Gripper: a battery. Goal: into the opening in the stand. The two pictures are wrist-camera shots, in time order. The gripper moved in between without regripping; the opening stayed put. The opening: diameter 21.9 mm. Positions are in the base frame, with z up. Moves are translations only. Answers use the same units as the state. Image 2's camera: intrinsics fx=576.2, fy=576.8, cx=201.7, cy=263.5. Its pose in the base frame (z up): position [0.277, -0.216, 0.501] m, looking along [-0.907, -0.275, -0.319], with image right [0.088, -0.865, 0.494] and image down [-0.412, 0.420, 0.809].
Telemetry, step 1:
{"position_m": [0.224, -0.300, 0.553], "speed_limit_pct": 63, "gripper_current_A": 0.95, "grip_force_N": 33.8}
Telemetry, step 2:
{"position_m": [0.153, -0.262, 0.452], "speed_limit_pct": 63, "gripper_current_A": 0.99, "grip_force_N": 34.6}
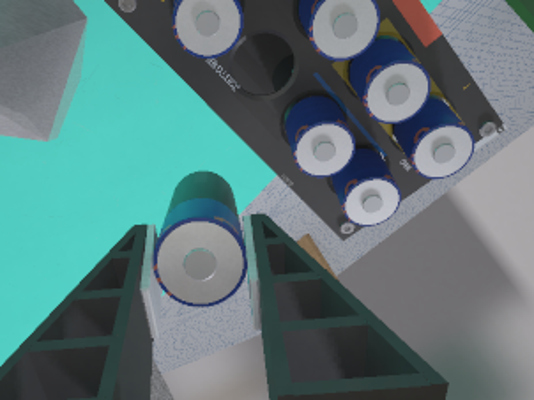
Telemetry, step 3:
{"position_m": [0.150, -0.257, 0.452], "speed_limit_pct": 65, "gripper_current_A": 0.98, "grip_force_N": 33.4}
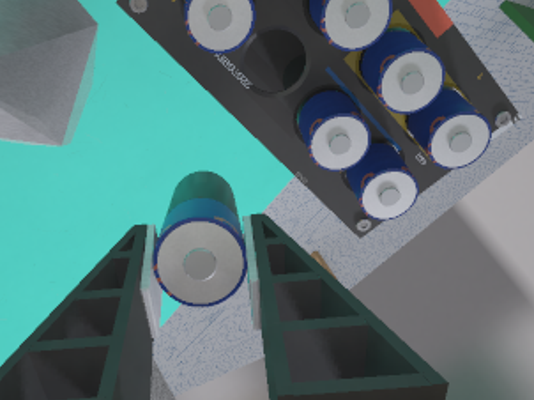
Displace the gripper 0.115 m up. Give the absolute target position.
[0.150, -0.257, 0.567]
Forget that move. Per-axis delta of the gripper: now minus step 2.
[-0.003, 0.005, 0.000]
